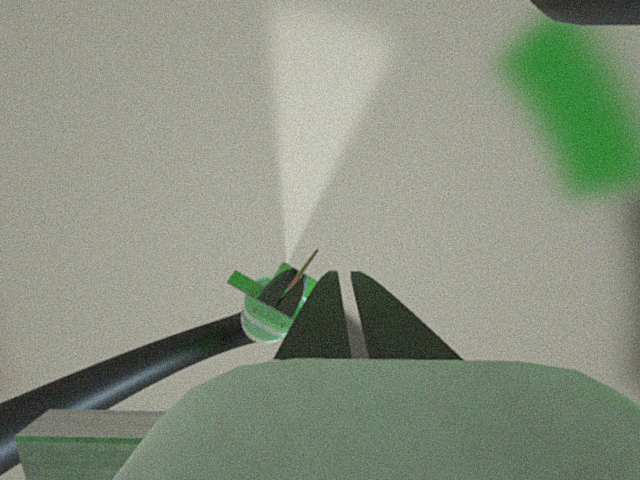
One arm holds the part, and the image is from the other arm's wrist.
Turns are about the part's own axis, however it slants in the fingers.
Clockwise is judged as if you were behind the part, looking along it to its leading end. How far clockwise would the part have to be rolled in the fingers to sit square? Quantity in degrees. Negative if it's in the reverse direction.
6
